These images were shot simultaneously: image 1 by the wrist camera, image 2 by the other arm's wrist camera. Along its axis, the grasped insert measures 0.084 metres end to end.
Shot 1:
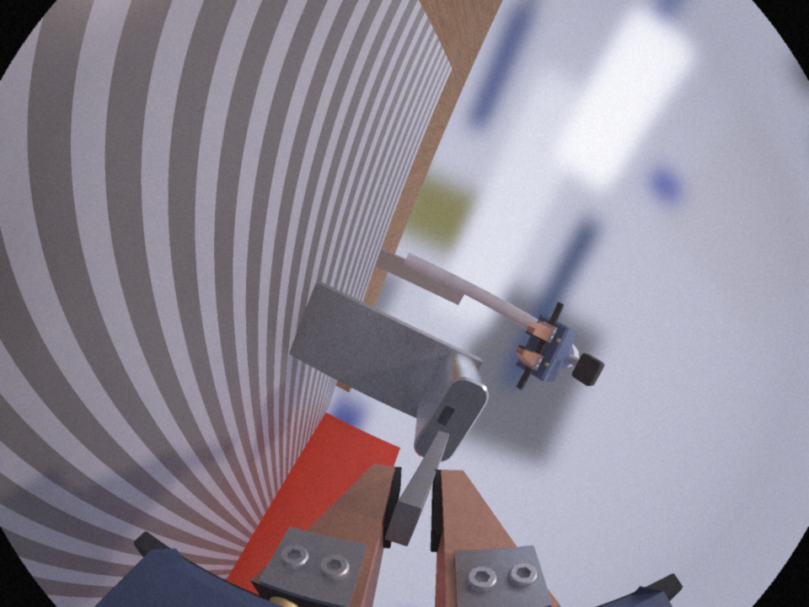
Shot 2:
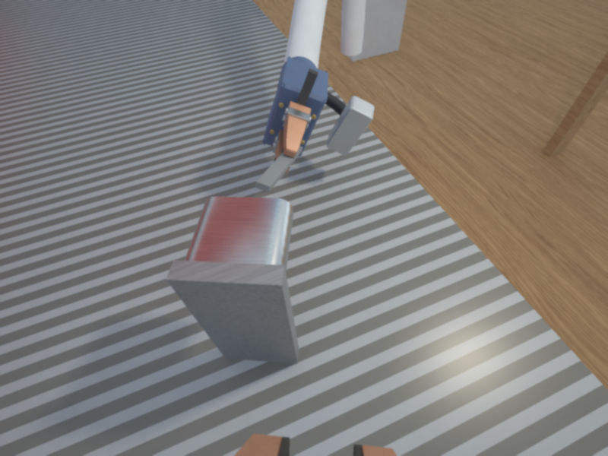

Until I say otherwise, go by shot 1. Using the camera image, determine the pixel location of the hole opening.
[445, 415]
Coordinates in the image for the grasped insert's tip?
[440, 443]
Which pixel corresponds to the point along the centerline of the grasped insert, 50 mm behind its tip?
[425, 477]
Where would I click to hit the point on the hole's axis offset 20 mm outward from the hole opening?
[447, 432]
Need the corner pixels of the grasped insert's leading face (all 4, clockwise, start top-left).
[438, 430], [449, 433], [442, 455], [431, 452]
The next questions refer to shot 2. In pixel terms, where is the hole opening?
[256, 214]
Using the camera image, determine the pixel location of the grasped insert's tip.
[262, 187]
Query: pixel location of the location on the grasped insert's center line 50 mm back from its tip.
[284, 161]
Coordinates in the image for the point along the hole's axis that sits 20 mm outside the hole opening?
[260, 194]
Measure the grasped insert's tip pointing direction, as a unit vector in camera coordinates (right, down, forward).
[-0.31, 0.57, -0.76]
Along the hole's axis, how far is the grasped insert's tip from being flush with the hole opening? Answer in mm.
32.1 mm
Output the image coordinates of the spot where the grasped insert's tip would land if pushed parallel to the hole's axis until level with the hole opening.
[255, 217]
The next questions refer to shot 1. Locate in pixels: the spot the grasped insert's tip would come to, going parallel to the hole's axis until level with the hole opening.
[439, 415]
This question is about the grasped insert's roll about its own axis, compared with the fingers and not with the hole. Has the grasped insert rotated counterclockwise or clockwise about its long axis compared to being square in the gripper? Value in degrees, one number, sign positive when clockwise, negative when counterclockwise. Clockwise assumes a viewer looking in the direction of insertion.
11
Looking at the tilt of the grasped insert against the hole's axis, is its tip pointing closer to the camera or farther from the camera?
farther
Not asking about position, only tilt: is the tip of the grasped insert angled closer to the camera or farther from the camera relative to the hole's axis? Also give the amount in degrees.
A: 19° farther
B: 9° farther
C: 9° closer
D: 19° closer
A
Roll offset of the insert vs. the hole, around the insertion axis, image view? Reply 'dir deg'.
ccw 13
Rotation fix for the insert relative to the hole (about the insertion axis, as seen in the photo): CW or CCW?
CW
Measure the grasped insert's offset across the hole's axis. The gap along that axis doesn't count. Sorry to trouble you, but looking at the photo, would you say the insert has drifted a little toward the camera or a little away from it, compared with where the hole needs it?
toward
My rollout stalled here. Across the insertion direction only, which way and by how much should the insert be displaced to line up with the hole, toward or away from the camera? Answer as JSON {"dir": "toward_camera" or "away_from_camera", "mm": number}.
{"dir": "away_from_camera", "mm": 1.1}
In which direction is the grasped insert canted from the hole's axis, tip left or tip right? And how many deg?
right, 6°
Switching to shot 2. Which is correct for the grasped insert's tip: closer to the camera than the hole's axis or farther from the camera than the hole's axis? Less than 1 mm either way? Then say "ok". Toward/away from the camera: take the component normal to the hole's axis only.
farther
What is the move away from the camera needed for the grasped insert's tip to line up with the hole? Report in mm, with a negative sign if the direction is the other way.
-4.0
